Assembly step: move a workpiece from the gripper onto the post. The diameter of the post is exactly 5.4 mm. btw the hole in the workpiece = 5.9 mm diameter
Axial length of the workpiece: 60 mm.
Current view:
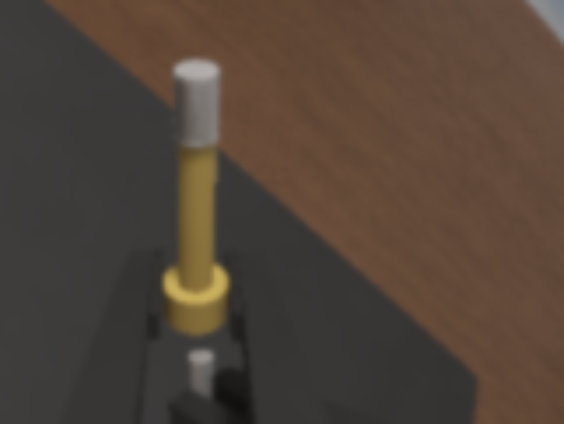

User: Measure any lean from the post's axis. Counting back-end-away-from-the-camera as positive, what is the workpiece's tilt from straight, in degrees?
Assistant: -14 degrees
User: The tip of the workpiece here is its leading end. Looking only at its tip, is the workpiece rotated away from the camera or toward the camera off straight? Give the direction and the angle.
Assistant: Away from the camera, 14°
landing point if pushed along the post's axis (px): (195,349)
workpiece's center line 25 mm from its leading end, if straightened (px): (196,210)
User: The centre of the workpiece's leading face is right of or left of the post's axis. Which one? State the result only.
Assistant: left
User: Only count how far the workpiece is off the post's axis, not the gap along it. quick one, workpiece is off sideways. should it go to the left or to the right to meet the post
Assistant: to the right
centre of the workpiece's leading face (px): (195,313)
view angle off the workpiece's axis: 46°
